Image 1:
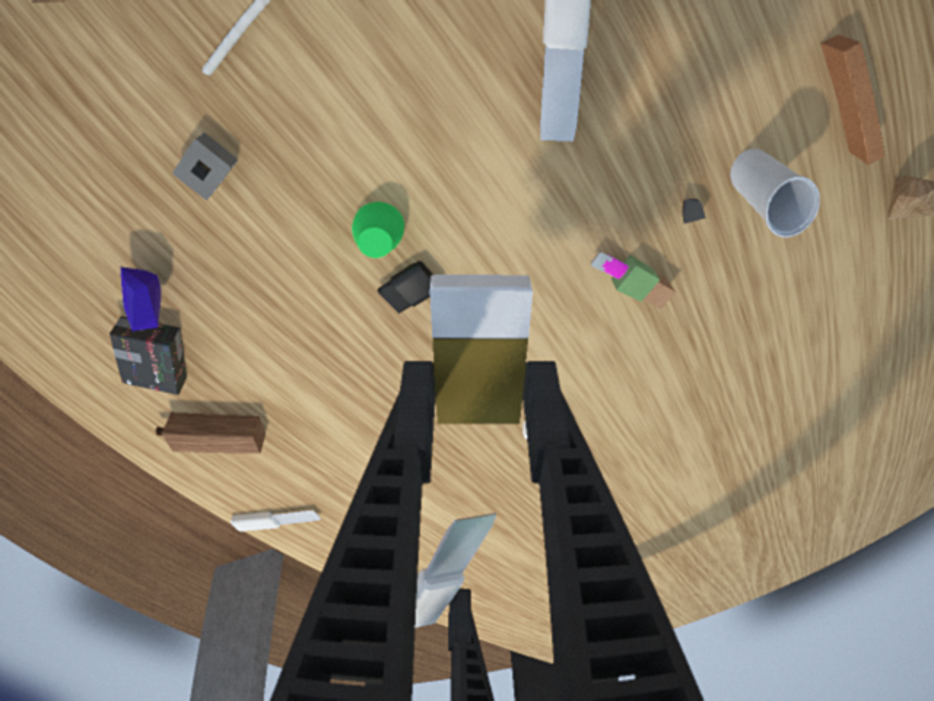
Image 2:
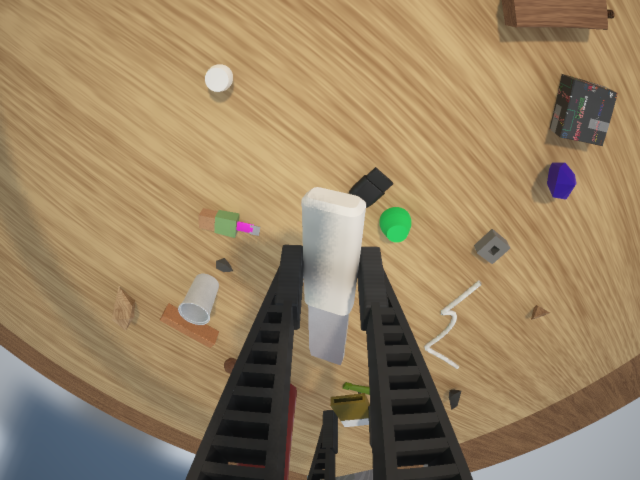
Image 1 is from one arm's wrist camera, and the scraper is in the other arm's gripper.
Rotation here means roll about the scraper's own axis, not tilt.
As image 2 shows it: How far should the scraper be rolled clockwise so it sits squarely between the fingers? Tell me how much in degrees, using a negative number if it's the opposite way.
-21
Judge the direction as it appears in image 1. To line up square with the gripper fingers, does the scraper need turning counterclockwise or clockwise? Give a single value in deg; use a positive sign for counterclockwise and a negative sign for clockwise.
-21
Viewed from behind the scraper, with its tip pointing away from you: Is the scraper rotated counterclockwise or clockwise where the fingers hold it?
clockwise
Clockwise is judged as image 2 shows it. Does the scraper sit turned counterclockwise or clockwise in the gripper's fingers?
clockwise
